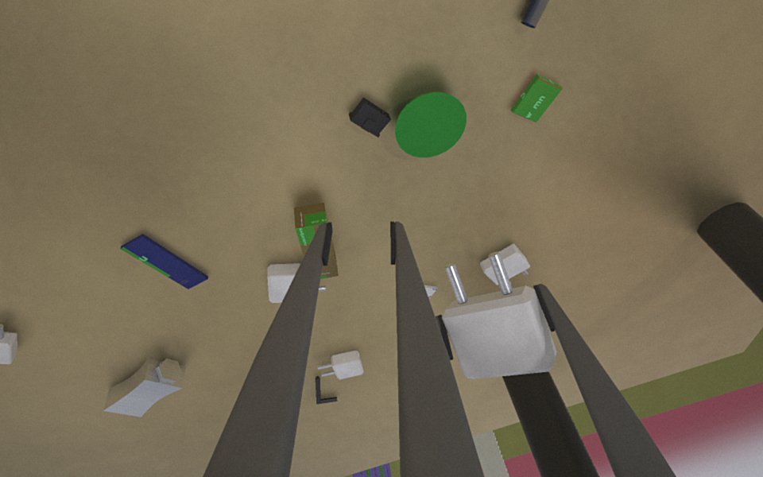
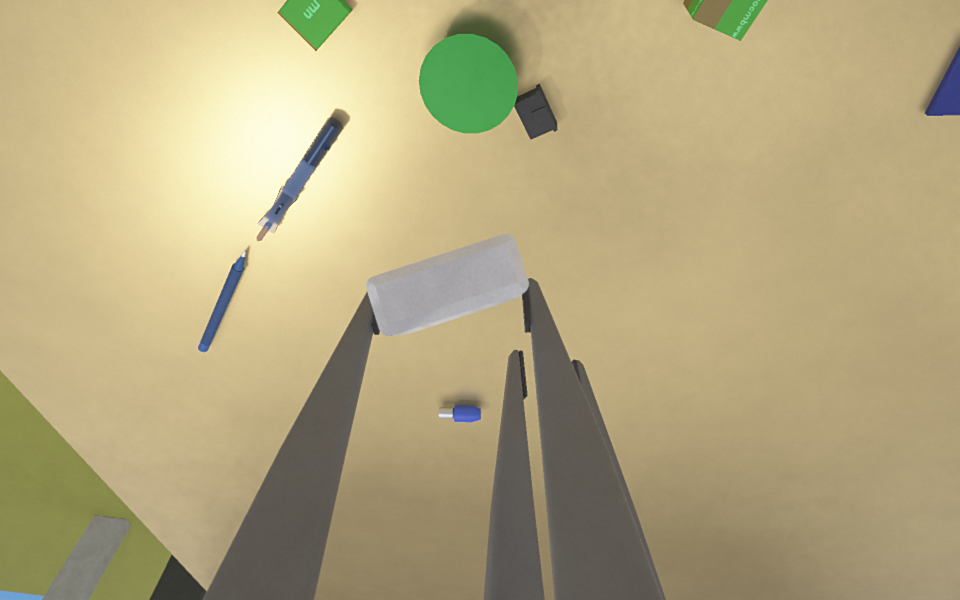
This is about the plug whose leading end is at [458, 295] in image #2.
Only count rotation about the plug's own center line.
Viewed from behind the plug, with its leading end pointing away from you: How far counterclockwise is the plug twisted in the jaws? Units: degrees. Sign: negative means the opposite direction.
+17
